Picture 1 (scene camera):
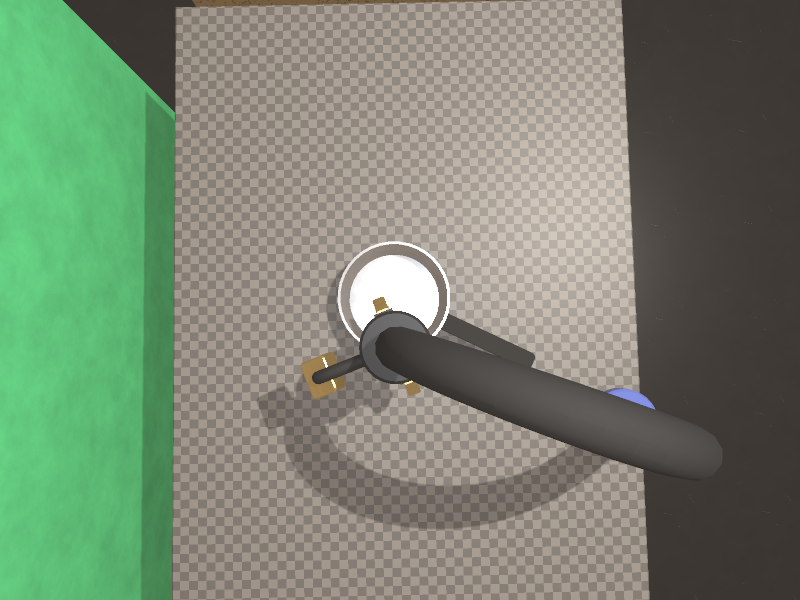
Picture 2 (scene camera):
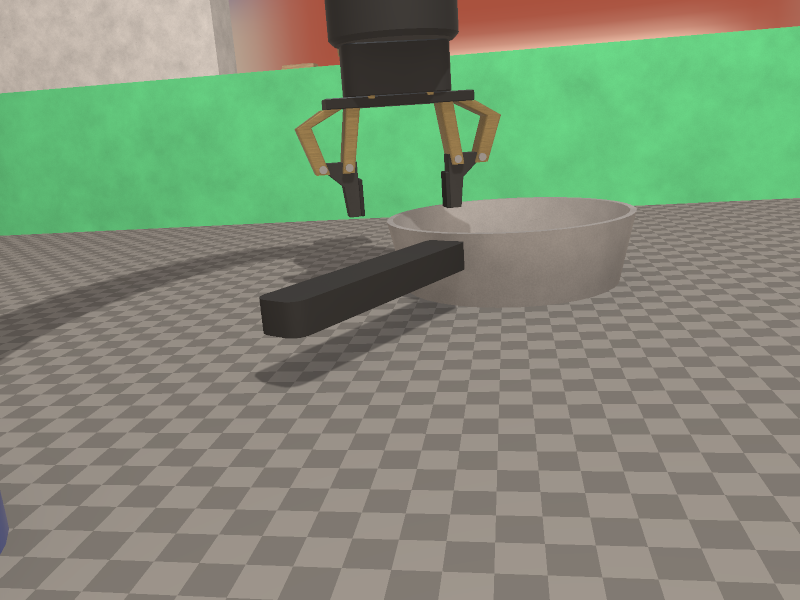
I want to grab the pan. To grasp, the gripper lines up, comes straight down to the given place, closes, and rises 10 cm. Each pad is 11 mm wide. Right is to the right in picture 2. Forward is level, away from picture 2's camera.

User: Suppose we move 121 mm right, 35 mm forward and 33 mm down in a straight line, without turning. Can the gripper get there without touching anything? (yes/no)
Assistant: no
